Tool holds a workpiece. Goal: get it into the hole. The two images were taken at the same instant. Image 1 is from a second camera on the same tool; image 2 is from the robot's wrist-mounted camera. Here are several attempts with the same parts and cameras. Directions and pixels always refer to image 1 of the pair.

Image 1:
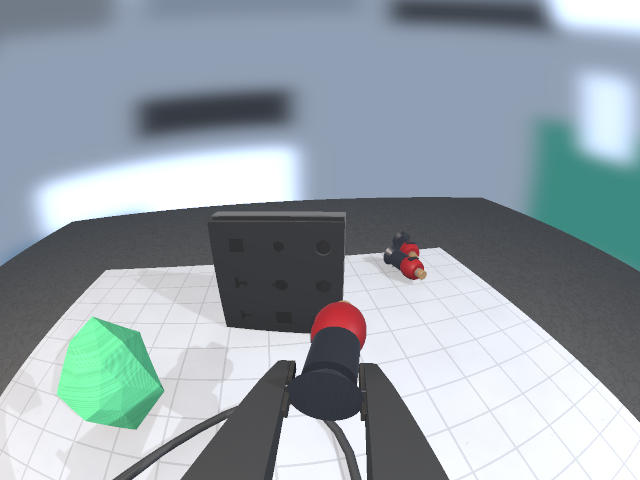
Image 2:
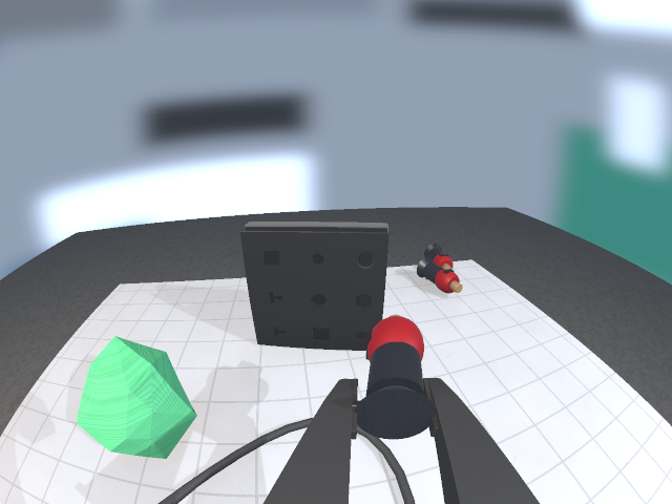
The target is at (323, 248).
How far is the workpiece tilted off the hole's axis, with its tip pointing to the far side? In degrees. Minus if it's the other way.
4
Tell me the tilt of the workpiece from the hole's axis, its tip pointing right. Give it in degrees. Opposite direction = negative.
7

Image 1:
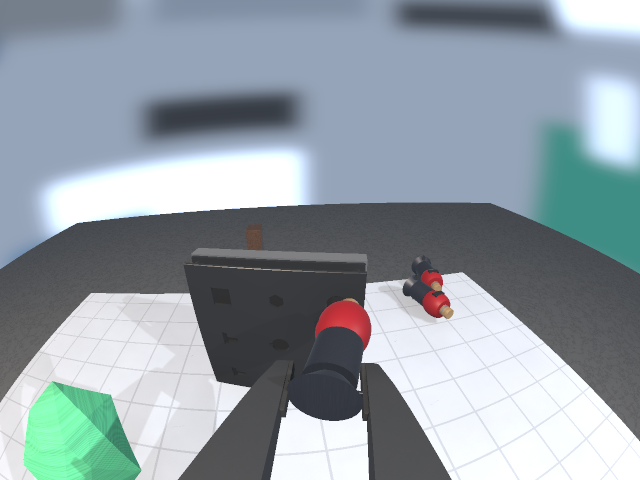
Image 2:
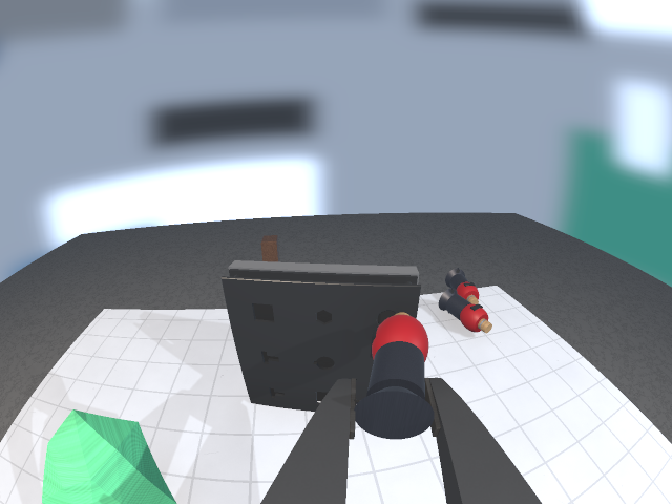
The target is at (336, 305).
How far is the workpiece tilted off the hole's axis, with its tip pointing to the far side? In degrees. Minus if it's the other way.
1
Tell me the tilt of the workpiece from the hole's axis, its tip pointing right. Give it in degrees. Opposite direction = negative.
8

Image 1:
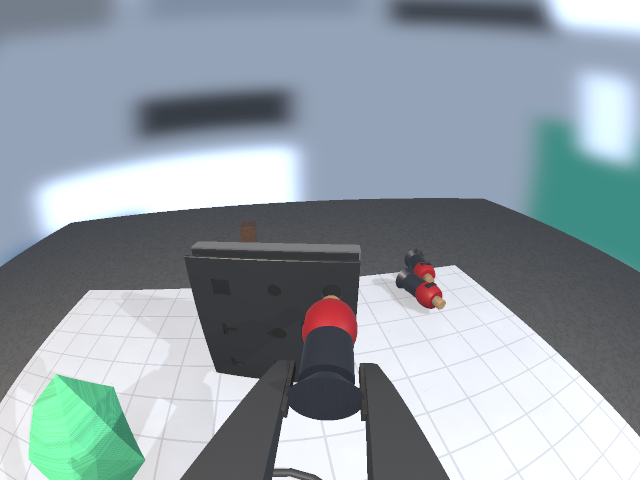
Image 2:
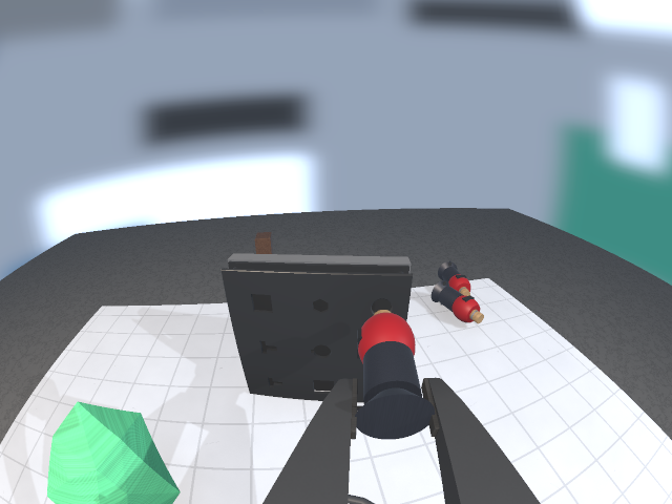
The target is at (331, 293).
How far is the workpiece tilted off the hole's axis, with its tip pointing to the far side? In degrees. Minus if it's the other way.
0
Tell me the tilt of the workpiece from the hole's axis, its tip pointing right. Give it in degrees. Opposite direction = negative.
0

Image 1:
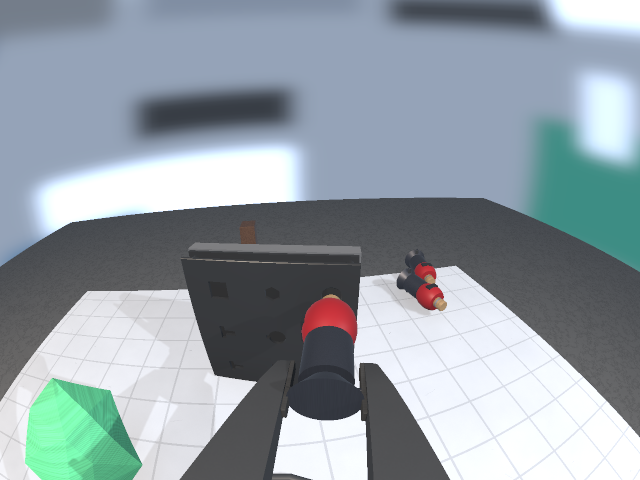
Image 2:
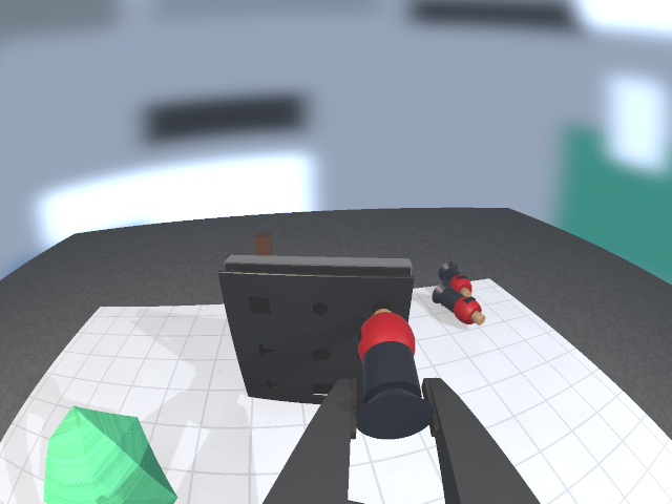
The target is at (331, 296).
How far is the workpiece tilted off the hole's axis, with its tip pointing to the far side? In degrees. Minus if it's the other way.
0
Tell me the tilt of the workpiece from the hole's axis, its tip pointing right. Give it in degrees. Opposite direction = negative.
0
